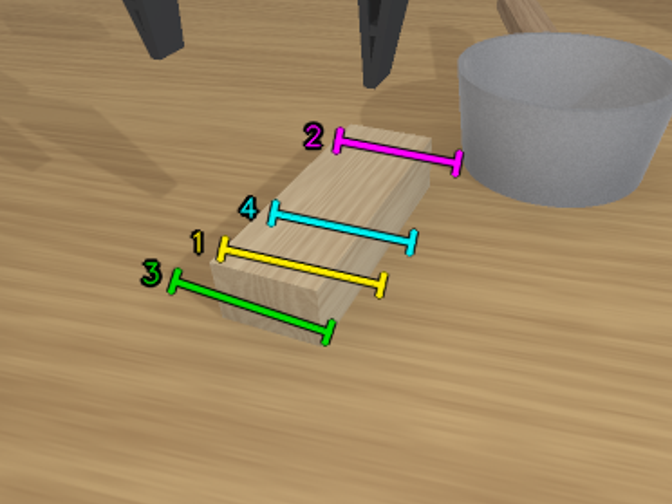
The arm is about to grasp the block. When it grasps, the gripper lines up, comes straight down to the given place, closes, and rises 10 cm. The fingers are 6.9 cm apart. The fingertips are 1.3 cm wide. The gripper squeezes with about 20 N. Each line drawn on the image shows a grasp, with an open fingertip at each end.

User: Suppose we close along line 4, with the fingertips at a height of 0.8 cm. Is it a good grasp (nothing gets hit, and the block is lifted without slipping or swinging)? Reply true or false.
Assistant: true
